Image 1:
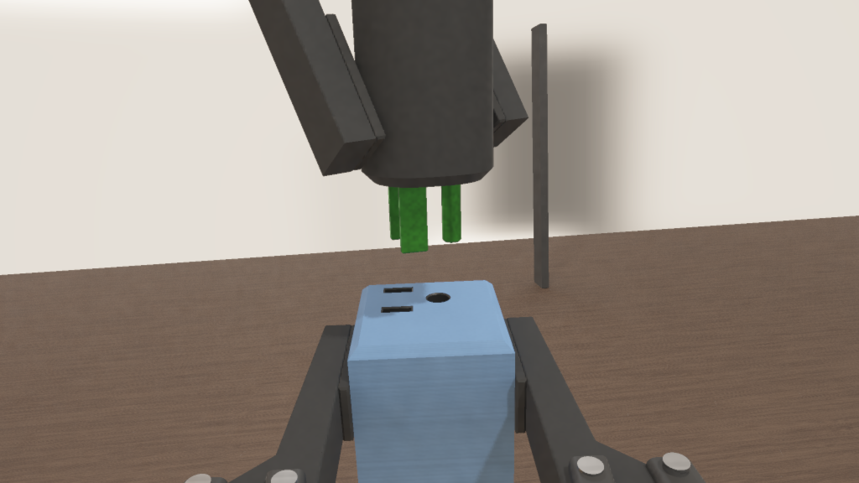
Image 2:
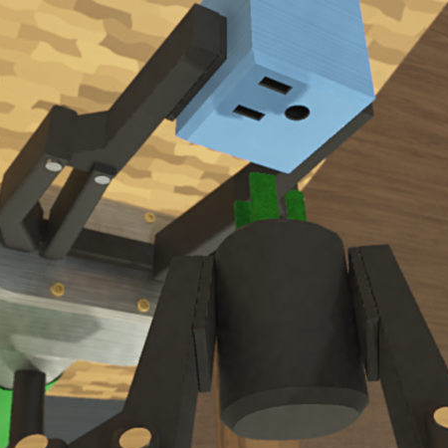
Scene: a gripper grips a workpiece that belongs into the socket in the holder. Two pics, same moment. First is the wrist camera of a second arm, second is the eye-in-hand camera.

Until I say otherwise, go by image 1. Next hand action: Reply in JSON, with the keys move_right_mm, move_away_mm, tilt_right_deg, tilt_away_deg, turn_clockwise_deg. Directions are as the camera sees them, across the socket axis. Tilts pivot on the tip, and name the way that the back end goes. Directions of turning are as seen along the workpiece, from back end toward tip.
{"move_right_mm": -3.8, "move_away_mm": 10.4, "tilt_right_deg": -1, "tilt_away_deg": -3, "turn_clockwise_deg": 13}
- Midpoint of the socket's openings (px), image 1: [416, 298]
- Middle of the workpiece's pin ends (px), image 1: [428, 243]
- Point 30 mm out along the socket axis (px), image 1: [411, 191]
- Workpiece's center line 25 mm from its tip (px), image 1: [425, 140]
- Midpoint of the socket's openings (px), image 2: [278, 106]
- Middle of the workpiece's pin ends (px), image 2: [272, 191]
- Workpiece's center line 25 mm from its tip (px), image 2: [281, 278]
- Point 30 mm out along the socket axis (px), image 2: [285, 205]
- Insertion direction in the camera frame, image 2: [-0.06, -0.82, 0.56]
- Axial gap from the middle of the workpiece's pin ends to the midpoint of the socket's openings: 19.2 mm
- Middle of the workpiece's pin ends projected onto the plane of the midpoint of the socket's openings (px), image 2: [269, 131]
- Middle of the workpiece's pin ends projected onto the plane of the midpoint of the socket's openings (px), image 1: [431, 314]
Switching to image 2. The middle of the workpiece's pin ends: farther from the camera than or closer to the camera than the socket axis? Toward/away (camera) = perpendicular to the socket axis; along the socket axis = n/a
Farther
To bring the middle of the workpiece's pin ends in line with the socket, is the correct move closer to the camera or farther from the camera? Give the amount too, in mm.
10.7 mm closer
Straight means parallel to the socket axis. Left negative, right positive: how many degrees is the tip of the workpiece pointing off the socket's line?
-2°
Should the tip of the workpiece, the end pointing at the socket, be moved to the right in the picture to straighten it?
Yes
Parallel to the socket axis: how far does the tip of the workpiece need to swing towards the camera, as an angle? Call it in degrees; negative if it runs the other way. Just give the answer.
2
